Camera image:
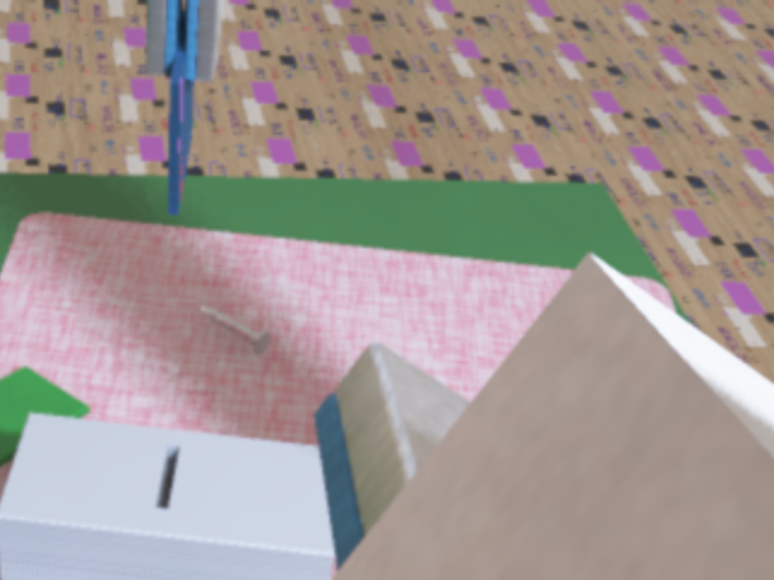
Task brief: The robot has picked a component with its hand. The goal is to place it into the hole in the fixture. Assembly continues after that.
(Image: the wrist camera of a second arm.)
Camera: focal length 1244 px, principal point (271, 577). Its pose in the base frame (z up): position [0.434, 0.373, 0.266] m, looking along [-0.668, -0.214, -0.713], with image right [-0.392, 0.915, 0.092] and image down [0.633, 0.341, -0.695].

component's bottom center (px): (180, 174)
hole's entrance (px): (168, 476)
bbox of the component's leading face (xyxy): [167, 134, 192, 216]
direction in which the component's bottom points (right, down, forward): [-0.08, 0.50, 0.86]
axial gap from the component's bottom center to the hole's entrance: 88.6 mm
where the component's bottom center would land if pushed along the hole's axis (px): (167, 492)
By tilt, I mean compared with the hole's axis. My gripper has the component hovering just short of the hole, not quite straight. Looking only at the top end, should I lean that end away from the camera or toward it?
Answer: Away from the camera.
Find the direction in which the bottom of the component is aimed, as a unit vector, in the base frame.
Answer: [-0.23, -0.09, -0.97]
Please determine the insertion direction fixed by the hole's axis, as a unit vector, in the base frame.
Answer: [0.00, 0.00, -1.00]
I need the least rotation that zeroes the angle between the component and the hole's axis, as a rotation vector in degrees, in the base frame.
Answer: [5, -13, 0]
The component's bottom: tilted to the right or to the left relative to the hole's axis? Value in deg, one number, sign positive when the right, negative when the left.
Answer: 1.0
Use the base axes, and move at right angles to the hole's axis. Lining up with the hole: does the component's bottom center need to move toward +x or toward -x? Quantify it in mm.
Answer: 5.7 mm -x
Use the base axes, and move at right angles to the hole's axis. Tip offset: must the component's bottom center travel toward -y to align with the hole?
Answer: yes
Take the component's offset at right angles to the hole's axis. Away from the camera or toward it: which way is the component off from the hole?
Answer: toward
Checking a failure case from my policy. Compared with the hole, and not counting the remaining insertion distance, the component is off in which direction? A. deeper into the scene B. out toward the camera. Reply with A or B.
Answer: B
